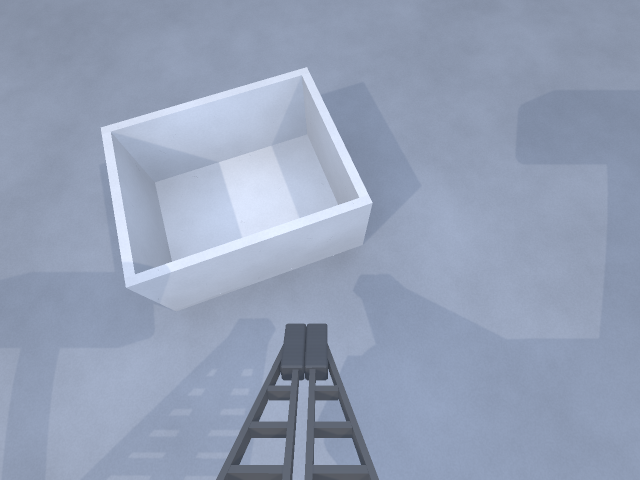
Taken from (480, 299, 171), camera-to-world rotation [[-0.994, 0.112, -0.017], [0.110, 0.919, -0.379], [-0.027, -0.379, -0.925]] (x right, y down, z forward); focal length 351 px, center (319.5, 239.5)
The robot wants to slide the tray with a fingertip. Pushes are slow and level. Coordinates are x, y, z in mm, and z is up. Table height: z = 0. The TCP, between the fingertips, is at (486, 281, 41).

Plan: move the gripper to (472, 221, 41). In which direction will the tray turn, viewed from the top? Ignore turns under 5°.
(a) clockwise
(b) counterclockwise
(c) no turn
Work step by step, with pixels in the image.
The push goes from (306, 329) to (325, 183).
In the image, it goes mostly up.
The center of mass is at (243, 195). Projected to the push's height, it's at (231, 169).
The push's line passes right of the center of mass.
Pushing up, right of the center of mass, turns it counterclockwise.
Answer: b

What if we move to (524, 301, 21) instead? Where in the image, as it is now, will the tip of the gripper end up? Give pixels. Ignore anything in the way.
(217, 401)

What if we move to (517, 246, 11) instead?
(238, 271)

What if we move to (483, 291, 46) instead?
(316, 357)
